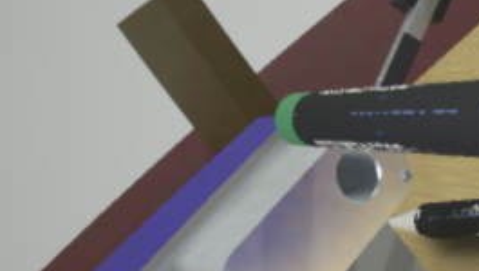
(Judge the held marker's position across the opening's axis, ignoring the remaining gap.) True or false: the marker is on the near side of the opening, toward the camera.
True
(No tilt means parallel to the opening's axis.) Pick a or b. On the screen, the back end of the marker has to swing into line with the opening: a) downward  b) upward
b
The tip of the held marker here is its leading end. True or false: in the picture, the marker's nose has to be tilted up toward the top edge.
False
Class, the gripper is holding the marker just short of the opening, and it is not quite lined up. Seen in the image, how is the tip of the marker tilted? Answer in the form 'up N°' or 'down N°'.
up 6°
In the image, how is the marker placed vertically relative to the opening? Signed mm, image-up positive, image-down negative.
+22.0 mm
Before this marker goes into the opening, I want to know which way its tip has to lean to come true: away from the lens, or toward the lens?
Toward the lens
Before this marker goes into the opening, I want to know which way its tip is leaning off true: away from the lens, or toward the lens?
Away from the lens
